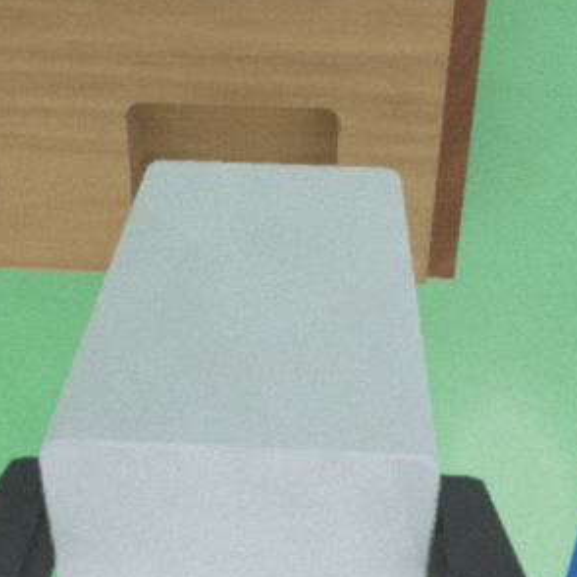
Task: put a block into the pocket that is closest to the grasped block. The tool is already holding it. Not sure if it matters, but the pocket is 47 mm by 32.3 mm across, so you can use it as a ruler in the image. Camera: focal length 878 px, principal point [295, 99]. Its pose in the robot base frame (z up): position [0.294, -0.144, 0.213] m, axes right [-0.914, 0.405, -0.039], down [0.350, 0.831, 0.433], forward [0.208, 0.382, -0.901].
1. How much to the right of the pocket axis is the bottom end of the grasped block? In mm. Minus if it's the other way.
10.0

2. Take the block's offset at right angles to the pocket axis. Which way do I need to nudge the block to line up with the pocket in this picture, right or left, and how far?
Left, 10.0 mm

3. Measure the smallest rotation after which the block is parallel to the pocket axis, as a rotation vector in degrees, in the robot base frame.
[0, 0, 0]

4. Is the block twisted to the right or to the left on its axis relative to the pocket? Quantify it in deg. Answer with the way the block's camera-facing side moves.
0.0 deg

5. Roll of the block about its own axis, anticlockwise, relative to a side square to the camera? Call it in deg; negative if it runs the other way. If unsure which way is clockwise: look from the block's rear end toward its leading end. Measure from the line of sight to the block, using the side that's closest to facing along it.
4.9

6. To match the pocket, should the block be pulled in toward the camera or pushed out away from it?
Pushed out

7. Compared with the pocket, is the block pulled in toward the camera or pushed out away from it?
Pulled in

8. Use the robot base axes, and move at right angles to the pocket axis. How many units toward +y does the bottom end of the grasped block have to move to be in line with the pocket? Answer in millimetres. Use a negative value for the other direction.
0.4

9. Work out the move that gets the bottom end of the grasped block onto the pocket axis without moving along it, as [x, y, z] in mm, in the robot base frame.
[12.2, 0.4, 0.0]
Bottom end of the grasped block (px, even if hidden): [272, 236]
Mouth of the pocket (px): [233, 170]
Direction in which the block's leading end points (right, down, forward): [0.04, -0.43, 0.90]
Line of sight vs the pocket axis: 30.9 deg
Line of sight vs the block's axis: 34.7 deg
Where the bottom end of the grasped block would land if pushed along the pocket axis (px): [282, 150]
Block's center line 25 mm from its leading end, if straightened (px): [263, 324]
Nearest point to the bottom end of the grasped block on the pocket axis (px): [215, 258]
